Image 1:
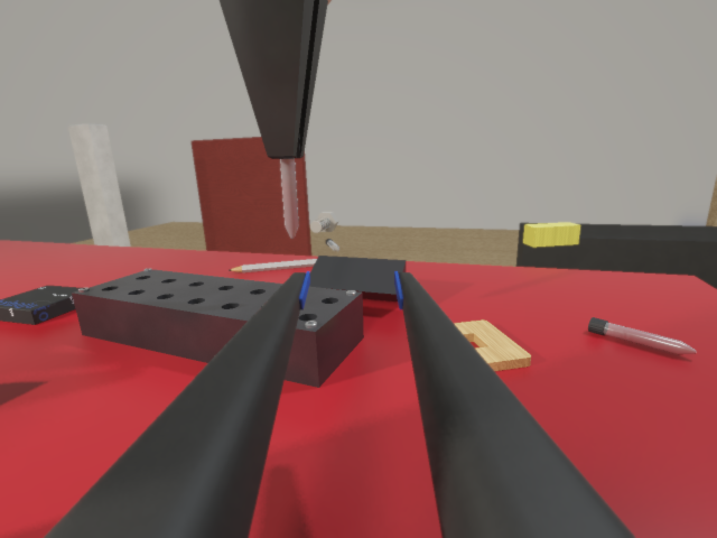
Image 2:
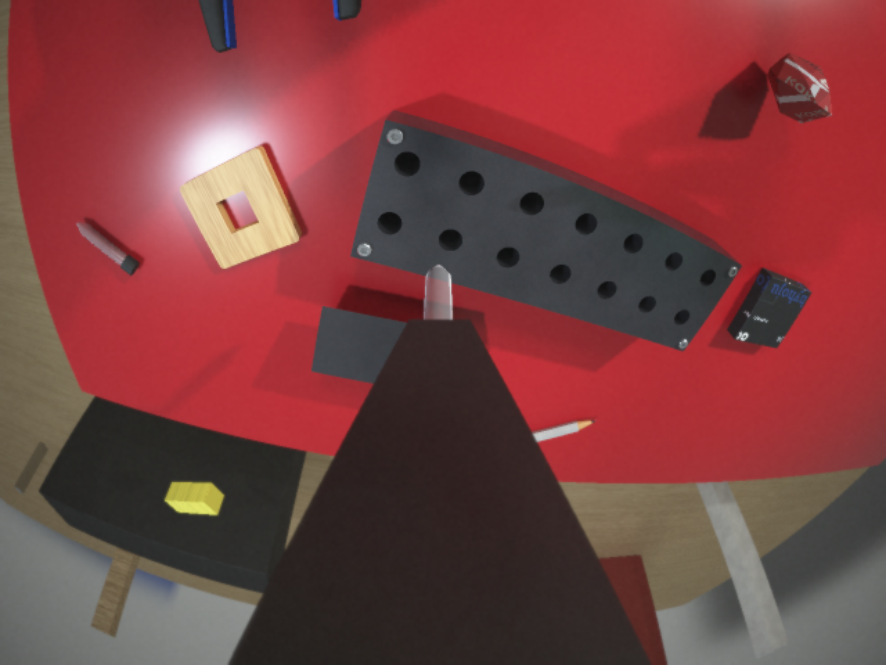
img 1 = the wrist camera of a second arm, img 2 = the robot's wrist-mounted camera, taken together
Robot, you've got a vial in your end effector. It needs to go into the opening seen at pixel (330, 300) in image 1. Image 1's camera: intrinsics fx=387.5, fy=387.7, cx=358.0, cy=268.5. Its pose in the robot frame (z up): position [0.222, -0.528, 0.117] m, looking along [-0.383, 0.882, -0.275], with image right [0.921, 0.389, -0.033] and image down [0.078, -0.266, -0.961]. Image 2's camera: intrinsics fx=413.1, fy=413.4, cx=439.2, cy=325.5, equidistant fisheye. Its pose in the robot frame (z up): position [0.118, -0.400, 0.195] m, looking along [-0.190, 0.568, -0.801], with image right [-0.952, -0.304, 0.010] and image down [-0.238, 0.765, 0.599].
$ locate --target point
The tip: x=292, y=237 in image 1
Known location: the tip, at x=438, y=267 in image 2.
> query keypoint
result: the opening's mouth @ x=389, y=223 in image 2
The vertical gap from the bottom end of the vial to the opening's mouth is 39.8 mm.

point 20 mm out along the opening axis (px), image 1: x=328, y=269
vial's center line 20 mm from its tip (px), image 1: x=290, y=203
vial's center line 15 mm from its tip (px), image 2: x=438, y=290
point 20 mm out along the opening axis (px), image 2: x=384, y=243
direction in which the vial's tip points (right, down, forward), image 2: [0.00, -0.61, 0.79]
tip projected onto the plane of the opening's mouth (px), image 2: x=437, y=222
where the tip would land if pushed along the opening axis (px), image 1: x=297, y=300
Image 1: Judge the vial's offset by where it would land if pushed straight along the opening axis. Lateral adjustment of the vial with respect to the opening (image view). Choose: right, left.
Right
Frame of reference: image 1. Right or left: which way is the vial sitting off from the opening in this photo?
left
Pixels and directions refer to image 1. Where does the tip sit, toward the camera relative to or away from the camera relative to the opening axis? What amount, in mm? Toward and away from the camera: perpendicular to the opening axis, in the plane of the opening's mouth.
away, 4 mm
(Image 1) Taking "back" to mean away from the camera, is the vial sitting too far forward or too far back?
too far back
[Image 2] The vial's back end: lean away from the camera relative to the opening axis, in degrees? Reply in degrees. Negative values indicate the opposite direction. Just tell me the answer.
1
